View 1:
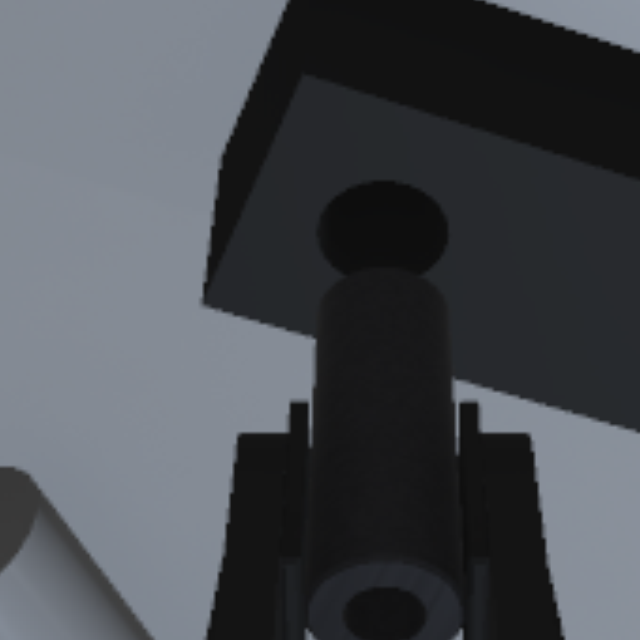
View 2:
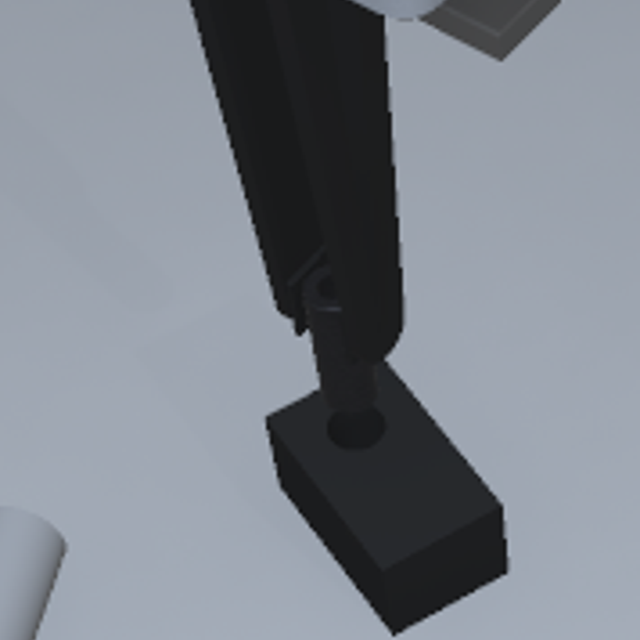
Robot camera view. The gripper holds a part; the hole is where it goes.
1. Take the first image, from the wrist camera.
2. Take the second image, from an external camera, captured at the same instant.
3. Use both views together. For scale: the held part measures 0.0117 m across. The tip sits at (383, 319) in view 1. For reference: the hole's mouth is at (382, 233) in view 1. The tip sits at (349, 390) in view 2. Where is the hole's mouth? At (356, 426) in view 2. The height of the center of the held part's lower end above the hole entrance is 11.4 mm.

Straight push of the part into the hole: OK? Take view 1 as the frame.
Yes. It's lined up and straight, so slide it straight in.
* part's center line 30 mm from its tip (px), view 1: (384, 612)
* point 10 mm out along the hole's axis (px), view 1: (383, 308)
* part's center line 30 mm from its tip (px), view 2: (332, 288)
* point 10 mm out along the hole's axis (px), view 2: (350, 395)
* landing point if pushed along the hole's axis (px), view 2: (356, 426)
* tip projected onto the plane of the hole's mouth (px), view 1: (382, 233)
